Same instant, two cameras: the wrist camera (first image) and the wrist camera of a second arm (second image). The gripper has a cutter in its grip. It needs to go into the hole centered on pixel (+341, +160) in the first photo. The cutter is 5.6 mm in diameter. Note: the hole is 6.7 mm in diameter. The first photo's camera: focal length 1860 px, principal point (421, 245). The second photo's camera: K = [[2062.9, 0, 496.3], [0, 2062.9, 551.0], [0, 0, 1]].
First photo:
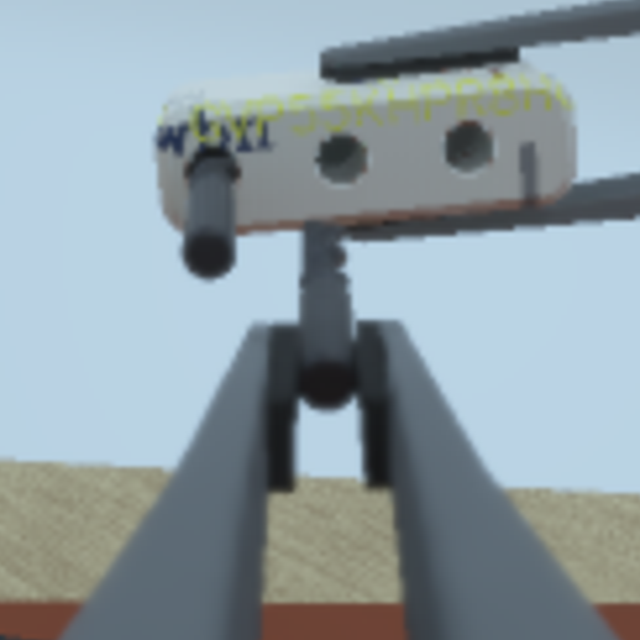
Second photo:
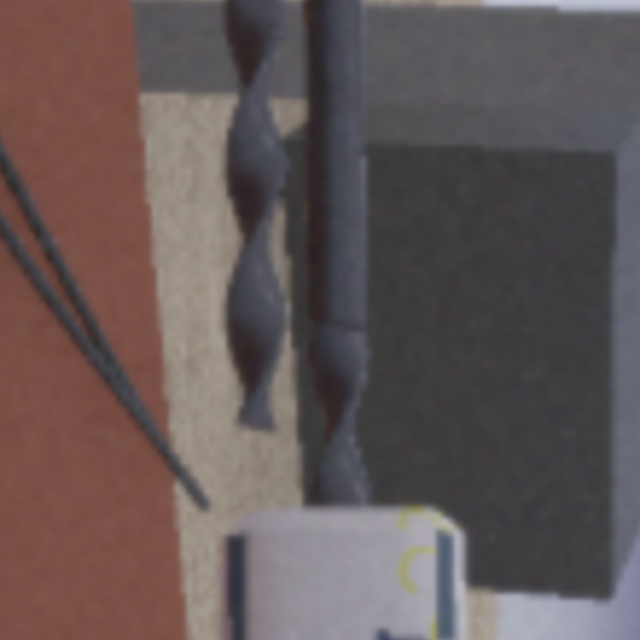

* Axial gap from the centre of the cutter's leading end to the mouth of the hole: 10.7 mm
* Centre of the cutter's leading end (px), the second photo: (256, 427)
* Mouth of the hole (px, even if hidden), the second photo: (341, 543)
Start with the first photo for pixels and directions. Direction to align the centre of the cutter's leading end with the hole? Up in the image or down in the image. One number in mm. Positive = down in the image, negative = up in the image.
-7.6
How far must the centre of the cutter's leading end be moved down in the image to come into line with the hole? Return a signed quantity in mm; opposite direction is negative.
-7.6
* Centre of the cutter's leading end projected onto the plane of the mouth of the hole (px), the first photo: (319, 217)
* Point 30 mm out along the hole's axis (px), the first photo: (357, 198)
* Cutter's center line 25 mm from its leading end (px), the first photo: (324, 272)
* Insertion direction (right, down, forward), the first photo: [-0.10, -0.19, 0.98]
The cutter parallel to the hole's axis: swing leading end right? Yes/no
No
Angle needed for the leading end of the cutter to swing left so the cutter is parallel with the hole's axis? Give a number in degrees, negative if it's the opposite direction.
+3
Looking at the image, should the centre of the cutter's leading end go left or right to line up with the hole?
Right
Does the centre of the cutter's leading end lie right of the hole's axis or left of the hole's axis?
Left
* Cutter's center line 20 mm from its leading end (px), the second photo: (255, 206)
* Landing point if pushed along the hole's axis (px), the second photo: (258, 548)
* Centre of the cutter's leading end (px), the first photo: (323, 232)
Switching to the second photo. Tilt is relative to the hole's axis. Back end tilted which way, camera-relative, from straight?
Away from the camera.
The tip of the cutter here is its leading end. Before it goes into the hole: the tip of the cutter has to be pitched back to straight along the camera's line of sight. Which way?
Away from the lens
